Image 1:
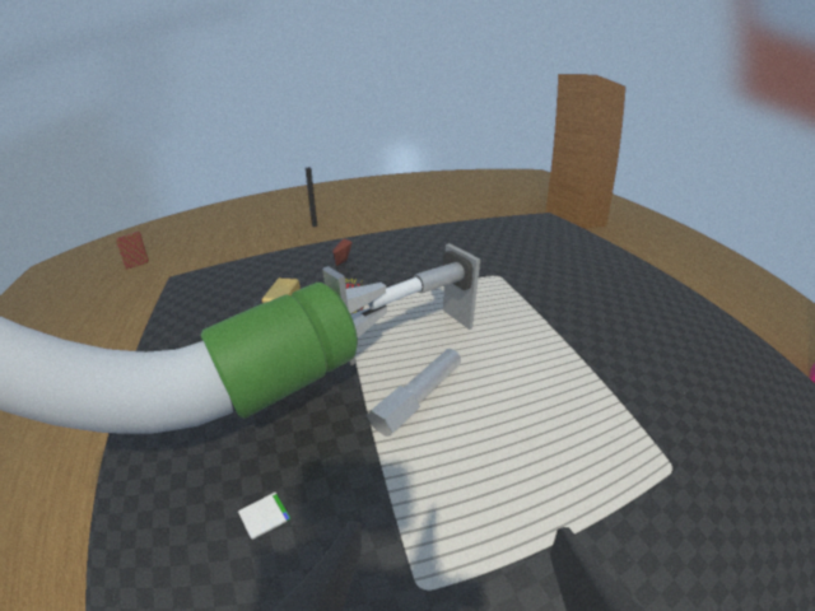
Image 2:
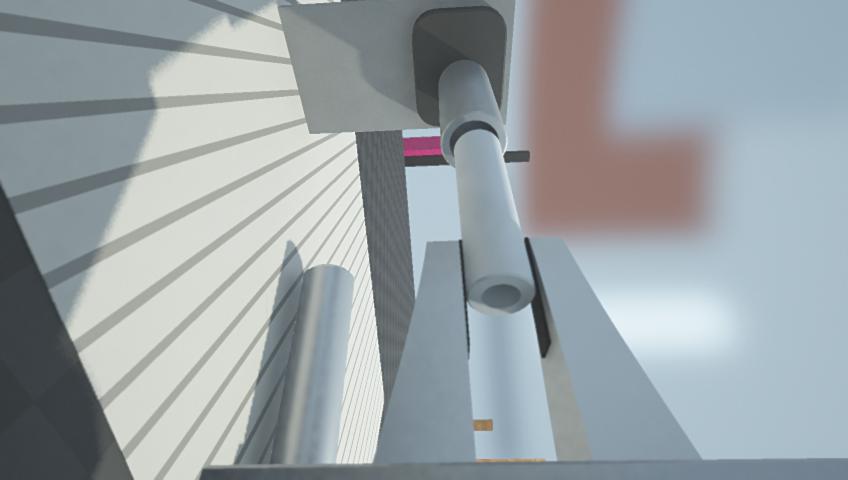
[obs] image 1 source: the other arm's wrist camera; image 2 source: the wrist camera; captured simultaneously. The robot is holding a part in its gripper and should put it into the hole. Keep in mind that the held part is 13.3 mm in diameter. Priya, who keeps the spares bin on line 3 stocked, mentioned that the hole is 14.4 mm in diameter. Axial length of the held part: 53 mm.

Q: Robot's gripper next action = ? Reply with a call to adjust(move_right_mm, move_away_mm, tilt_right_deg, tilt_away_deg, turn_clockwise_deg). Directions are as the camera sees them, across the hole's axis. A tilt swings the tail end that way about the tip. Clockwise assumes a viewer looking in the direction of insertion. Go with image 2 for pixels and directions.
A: adjust(-0.5, -1.1, 1, -4, 0)
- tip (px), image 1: (417, 284)
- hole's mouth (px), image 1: (418, 284)
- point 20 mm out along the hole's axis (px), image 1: (400, 289)
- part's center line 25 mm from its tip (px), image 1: (396, 292)
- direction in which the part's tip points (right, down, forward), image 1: [0.79, -0.35, 0.50]
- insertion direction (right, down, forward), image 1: [0.84, -0.31, 0.45]
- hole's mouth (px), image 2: (474, 144)
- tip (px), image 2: (477, 150)
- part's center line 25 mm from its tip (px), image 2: (486, 205)
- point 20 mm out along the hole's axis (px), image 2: (480, 179)
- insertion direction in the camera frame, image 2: [0.01, -0.64, 0.77]
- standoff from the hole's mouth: 2 mm
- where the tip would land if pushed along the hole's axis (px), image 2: (476, 147)
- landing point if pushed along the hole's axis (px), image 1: (419, 283)

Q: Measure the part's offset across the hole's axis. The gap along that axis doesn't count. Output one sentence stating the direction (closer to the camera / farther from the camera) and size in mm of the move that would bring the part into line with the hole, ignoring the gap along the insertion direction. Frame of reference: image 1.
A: Move it 1 mm farther from the camera.

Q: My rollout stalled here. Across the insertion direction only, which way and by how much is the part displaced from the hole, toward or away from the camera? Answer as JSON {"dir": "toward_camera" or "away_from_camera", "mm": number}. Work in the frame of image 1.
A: {"dir": "toward_camera", "mm": 1}
